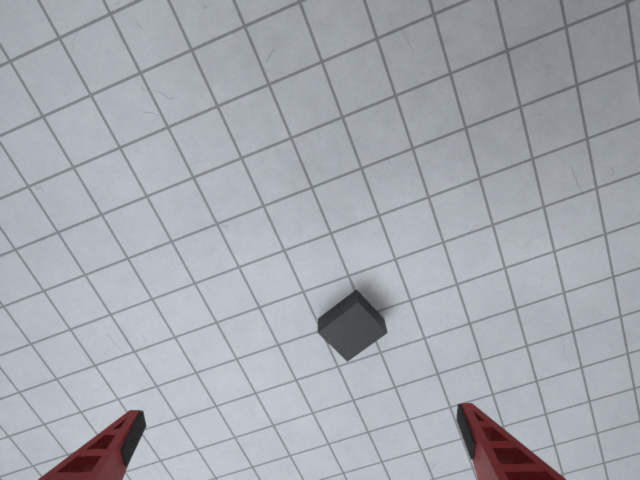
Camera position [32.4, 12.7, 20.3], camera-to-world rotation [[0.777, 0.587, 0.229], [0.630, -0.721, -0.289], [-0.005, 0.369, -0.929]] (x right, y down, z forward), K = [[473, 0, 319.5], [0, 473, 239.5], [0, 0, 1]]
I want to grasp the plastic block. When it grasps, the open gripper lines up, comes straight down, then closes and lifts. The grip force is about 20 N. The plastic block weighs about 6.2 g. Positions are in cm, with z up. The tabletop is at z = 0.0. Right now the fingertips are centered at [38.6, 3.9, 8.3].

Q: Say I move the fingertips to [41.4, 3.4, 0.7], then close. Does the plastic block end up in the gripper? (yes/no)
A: no

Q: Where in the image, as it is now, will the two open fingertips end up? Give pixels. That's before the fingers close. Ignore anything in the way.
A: [243, 341] and [448, 336]

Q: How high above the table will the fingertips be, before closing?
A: 0.7 cm
